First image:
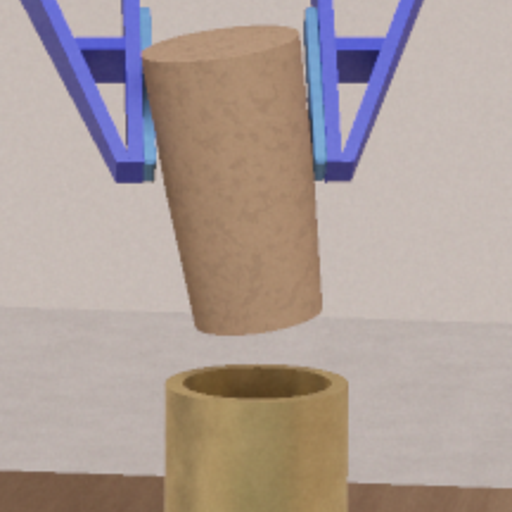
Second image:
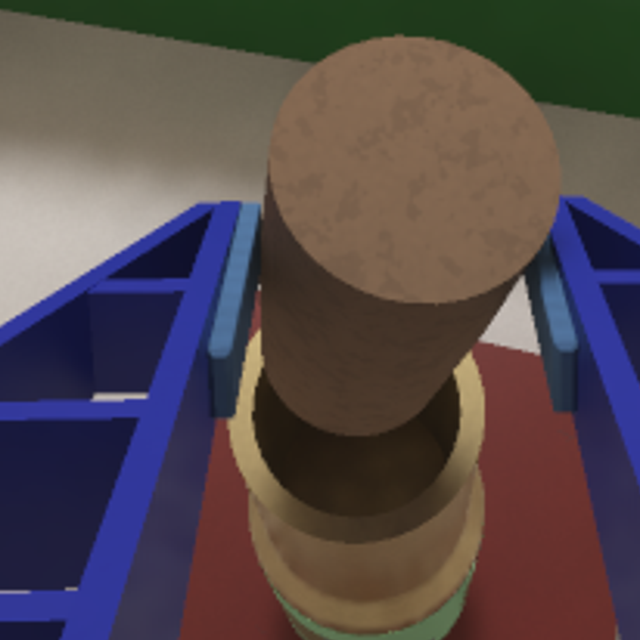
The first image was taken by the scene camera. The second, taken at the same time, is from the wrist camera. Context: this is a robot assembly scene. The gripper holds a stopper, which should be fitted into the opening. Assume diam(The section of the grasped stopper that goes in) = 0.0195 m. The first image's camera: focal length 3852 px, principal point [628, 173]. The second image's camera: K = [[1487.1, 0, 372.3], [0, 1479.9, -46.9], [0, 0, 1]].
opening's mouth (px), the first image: [257, 382]
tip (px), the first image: [258, 316]
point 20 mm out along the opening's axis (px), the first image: [258, 233]
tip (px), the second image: [354, 341]
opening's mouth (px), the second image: [356, 408]
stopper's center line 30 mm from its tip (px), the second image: [402, 203]
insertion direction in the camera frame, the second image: [0.02, 0.51, 0.86]
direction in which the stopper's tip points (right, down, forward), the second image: [-0.13, 0.56, 0.82]
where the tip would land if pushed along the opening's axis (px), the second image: [357, 370]
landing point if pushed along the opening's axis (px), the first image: [258, 388]

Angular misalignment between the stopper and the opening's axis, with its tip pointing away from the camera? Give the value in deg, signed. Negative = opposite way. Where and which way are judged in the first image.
4

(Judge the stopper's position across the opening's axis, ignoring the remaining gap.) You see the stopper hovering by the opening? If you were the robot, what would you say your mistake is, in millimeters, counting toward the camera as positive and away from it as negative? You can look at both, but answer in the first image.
+4 mm

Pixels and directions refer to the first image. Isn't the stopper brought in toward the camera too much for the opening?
Yes

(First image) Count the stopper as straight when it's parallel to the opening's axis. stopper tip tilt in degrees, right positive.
8

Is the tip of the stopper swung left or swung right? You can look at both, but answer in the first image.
It's swung right.
